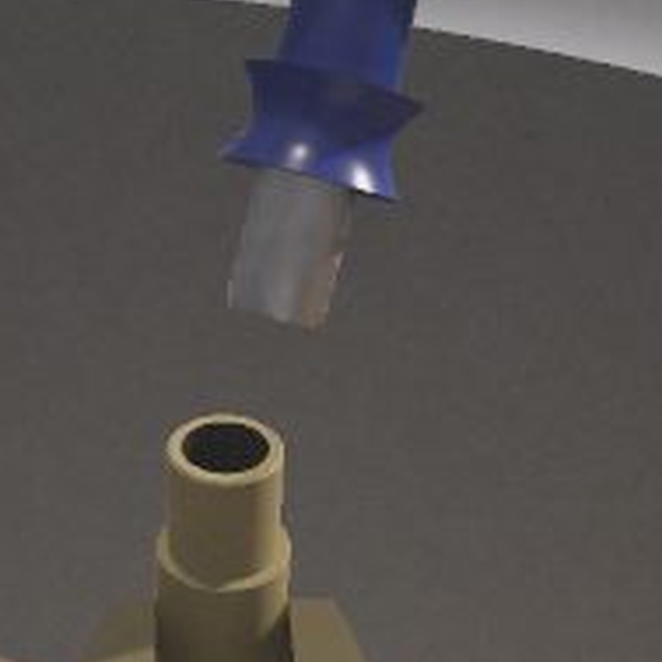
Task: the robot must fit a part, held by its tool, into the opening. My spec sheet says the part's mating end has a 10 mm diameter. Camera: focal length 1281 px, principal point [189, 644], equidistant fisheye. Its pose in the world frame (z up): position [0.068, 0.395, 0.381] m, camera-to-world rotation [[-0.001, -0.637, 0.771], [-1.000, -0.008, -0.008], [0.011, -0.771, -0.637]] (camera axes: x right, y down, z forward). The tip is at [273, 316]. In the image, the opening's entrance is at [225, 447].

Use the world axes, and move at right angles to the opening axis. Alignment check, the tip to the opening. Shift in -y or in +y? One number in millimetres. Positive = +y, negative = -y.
4
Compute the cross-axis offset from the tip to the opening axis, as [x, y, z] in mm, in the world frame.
[11.6, 4.1, 1.1]
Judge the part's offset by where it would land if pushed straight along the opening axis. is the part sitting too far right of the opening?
yes
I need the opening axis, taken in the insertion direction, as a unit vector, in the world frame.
[0.10, -0.01, -1.00]
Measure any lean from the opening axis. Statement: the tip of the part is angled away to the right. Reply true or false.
false
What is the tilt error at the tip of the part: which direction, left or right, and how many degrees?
Left, 12°
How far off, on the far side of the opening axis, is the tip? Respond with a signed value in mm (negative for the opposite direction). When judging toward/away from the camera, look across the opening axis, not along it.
-11
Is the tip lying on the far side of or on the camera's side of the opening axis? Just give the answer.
camera's side
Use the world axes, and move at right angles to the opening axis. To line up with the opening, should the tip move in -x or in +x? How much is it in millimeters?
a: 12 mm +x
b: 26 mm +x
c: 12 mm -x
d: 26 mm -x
a
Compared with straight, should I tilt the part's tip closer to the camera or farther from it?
Farther from the camera.
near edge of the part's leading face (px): [279, 320]
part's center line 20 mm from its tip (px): [323, 122]
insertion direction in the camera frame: [0.00, 0.70, 0.71]
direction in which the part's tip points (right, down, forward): [-0.24, 0.92, 0.32]
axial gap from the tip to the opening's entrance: 25 mm
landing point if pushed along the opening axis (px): [264, 509]
